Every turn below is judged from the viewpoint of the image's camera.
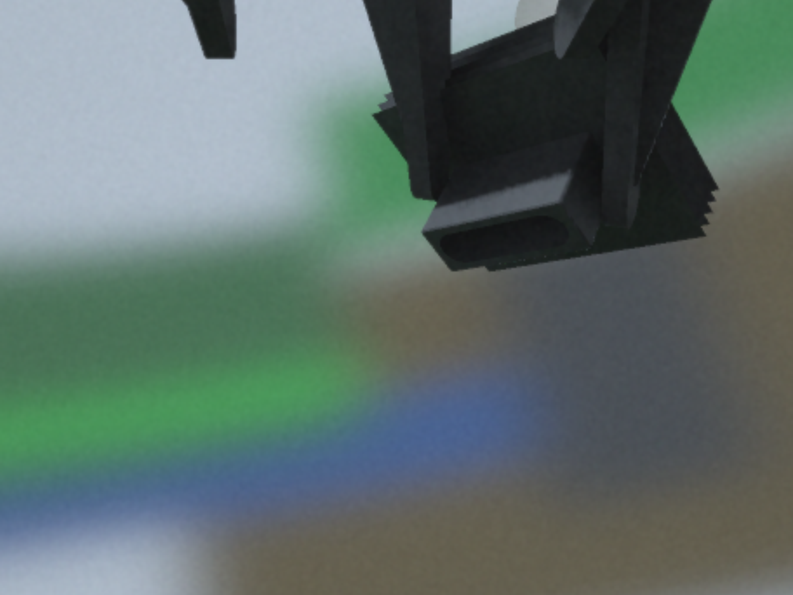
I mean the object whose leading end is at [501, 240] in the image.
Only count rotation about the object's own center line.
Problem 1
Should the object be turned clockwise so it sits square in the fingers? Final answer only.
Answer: Yes
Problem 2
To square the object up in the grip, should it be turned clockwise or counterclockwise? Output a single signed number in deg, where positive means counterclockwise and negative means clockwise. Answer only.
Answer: -25
